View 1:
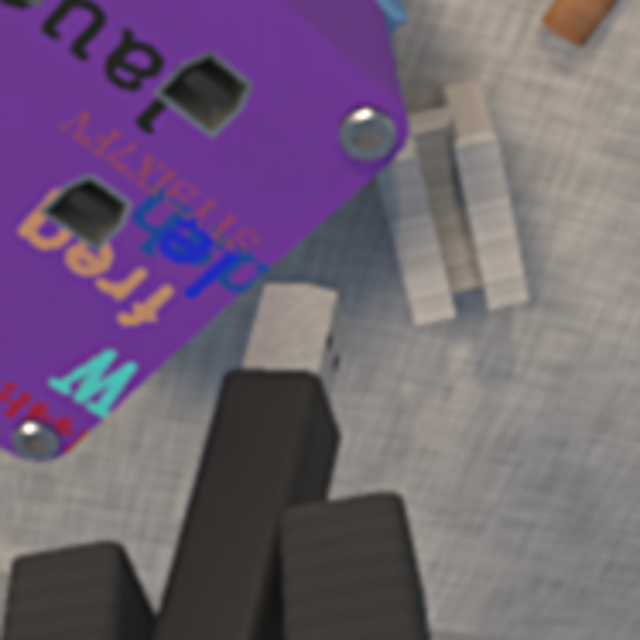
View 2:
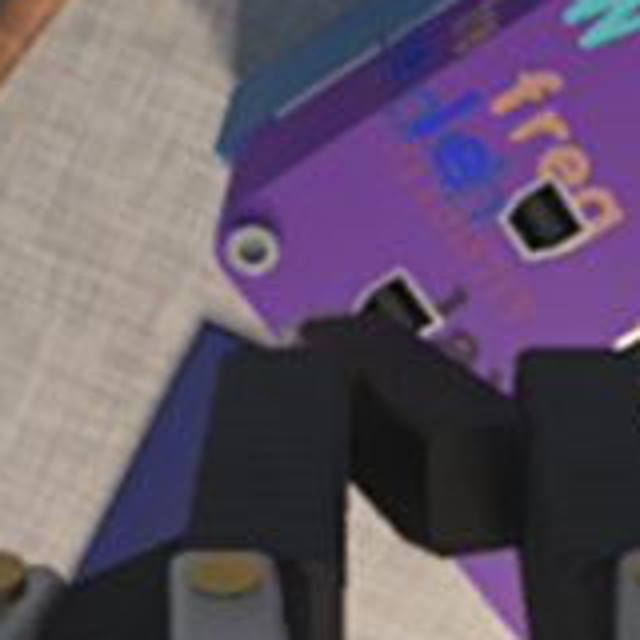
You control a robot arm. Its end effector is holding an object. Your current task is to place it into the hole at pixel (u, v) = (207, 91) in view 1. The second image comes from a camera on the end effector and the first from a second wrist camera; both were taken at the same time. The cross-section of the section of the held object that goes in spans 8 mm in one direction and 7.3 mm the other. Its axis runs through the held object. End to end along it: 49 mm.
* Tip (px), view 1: [308, 307]
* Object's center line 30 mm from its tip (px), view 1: [244, 564]
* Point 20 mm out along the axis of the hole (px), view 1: [204, 177]
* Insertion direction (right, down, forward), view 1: [-0.05, -0.72, 0.69]
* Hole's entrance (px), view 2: [393, 313]
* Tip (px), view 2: [316, 346]
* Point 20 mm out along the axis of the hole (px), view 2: [395, 385]
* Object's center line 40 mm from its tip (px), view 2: [440, 455]
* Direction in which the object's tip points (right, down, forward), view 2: [-0.28, -0.24, 0.93]
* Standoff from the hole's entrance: 31.7 mm
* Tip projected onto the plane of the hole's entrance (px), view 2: [325, 234]
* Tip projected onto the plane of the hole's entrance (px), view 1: [297, 152]

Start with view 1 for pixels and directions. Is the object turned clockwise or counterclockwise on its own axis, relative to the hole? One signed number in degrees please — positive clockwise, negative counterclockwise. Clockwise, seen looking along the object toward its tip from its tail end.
34

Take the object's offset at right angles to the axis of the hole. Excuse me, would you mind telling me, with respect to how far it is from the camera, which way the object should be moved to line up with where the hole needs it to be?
Nearer the camera

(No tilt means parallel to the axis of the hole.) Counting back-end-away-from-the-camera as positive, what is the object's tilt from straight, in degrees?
16 degrees

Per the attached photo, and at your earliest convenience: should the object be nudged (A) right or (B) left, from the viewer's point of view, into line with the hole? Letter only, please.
B

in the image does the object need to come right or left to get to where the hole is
left

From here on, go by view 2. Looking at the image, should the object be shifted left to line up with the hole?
No

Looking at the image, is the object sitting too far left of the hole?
Yes

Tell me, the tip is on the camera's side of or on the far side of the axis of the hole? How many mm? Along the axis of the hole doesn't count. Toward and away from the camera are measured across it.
Camera's side, 10.6 mm

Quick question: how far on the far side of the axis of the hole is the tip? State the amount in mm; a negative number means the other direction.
-10.6

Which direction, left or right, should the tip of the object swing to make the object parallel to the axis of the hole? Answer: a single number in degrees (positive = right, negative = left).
16

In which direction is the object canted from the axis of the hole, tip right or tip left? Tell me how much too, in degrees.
Left, 16°
